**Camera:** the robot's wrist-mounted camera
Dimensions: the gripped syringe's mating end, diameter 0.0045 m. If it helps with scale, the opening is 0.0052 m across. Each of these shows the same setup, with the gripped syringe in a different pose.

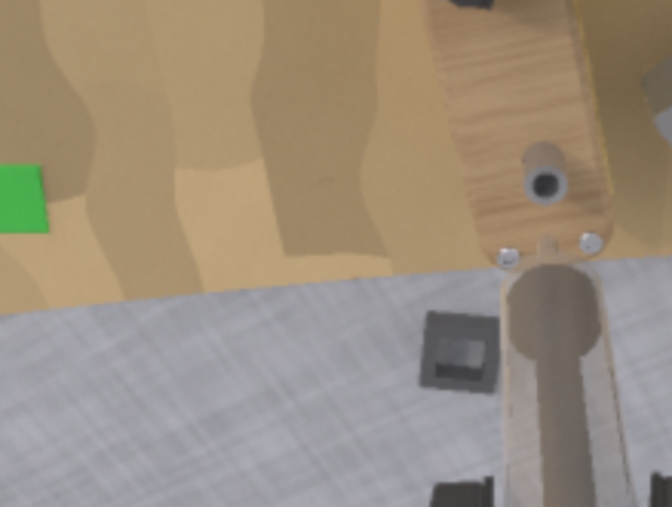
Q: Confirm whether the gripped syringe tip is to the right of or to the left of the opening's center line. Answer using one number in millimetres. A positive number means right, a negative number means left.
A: -0.6

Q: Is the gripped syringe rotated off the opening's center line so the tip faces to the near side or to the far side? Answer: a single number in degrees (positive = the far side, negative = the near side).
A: 1.2
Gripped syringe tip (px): (547, 243)
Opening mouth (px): (545, 185)

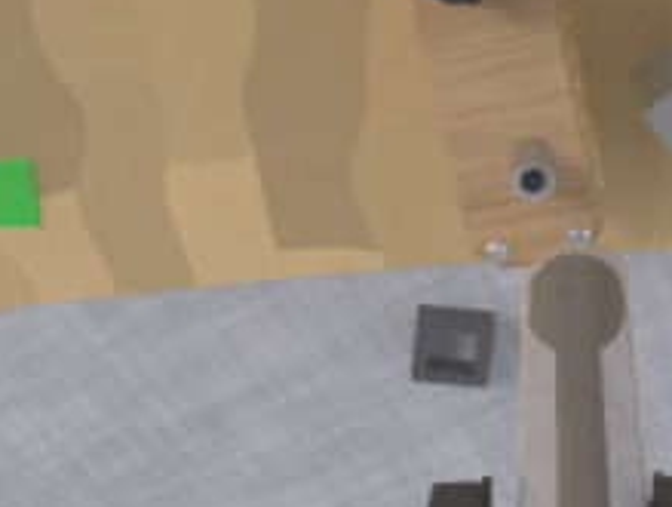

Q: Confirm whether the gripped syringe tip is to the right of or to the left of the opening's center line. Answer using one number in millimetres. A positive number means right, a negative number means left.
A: 6.4

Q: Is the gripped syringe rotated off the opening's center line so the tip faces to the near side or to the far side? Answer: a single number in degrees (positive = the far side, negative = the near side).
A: -0.2
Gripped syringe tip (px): (573, 229)
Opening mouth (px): (533, 181)

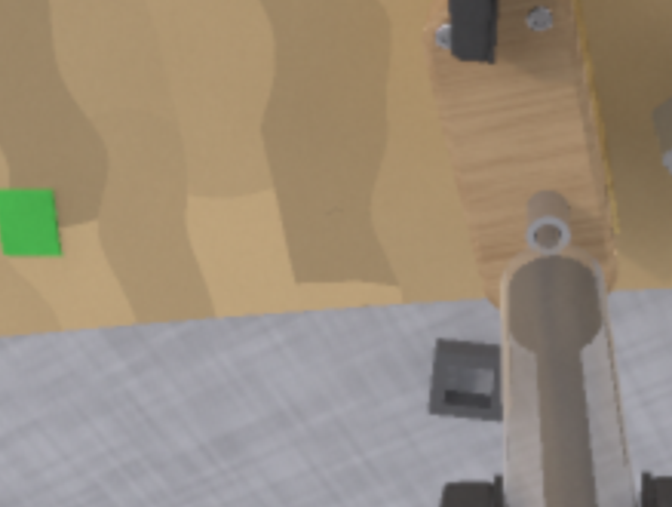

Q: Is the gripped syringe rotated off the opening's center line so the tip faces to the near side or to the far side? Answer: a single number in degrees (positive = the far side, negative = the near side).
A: -0.1
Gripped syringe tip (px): (548, 232)
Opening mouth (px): (548, 236)
